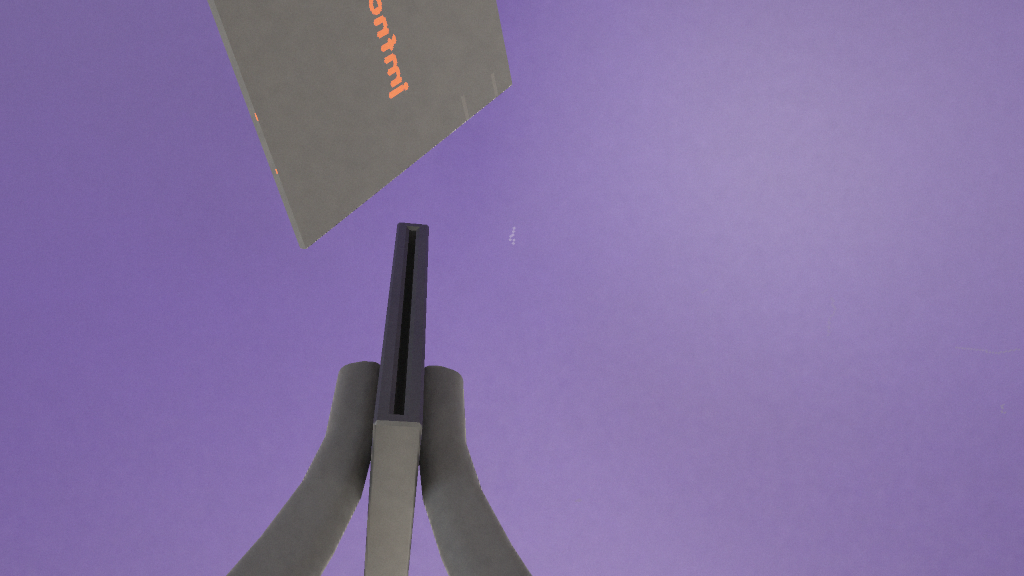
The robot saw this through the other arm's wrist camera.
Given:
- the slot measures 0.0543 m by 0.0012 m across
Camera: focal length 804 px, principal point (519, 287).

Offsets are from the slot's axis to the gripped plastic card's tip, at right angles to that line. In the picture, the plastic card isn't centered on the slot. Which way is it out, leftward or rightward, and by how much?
Rightward, 0.8 mm

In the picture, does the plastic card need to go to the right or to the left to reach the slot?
It needs to go to the left.

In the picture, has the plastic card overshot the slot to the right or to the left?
It has overshot to the right.

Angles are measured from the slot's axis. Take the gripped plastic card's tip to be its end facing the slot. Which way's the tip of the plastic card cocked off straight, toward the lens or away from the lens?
Away

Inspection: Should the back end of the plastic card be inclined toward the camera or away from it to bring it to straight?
The back end should be inclined 3° away from the camera.

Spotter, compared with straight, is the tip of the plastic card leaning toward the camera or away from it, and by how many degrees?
Away from the camera, 3°

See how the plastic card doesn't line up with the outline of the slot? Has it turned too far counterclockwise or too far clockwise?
clockwise

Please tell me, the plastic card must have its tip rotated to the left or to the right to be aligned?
To the left.

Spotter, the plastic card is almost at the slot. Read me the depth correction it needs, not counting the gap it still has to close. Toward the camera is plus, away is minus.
+5.7 mm

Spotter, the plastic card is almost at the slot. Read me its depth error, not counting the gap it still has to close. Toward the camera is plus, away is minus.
-5.7 mm

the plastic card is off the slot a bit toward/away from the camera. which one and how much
away, 5.7 mm
